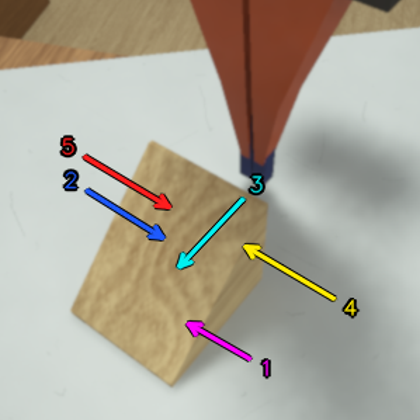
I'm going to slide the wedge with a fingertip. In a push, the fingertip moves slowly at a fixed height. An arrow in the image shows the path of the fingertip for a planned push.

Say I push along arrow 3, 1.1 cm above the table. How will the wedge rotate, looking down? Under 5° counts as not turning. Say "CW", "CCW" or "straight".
straight
